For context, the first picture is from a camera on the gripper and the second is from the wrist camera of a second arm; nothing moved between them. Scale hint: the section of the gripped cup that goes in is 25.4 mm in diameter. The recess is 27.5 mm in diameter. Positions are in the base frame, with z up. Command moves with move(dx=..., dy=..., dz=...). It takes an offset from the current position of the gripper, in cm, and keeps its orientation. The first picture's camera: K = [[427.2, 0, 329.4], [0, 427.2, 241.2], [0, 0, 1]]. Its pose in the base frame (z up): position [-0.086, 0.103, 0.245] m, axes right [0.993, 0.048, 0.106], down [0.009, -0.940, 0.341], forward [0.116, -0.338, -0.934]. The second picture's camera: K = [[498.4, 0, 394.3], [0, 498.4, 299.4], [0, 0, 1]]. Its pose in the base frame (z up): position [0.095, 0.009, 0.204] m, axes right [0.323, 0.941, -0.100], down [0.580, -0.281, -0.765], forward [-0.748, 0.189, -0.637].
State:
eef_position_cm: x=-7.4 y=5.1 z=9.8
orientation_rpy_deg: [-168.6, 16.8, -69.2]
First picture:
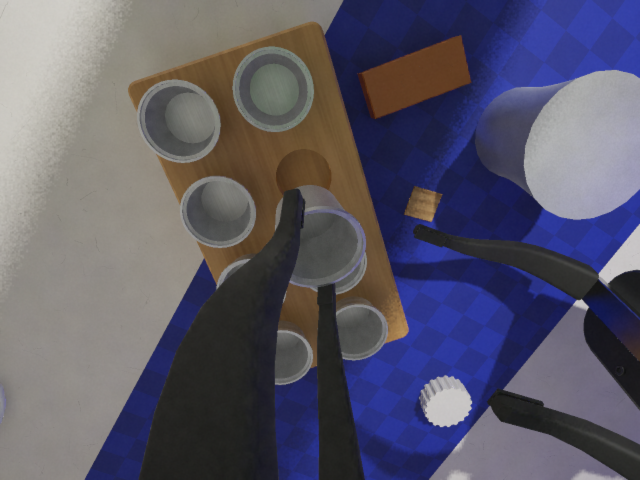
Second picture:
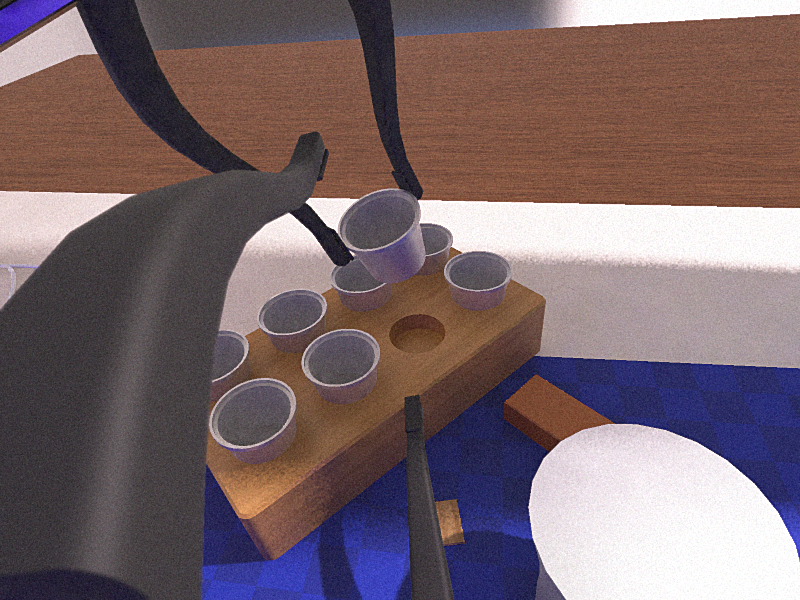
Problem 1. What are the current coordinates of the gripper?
x=-7.4 y=5.1 z=9.8
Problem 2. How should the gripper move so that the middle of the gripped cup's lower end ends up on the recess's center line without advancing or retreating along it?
move(dx=0.1, dy=0.5, dz=0.0)
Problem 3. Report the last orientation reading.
[-168.6, 16.8, -69.2]
